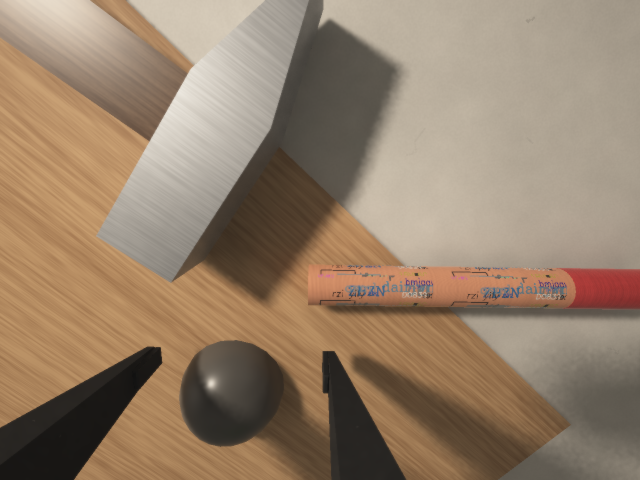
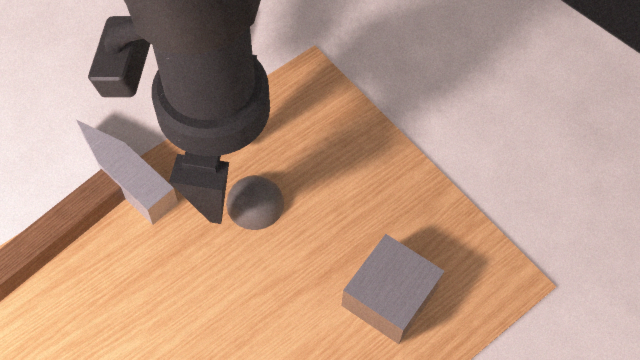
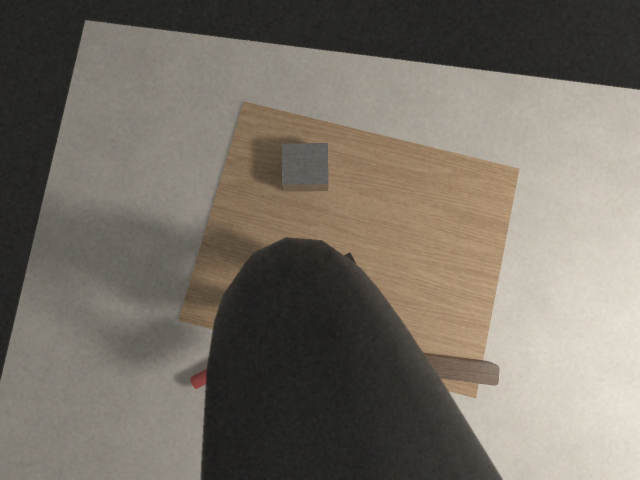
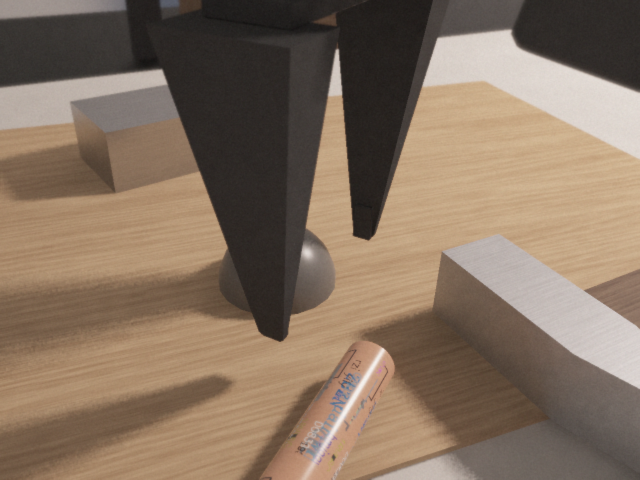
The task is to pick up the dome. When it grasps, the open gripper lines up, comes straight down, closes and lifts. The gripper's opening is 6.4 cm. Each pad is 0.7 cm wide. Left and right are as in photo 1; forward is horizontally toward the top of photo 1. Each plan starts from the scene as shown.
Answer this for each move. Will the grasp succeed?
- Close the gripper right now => No
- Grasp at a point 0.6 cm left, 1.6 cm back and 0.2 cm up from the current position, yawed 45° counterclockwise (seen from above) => No
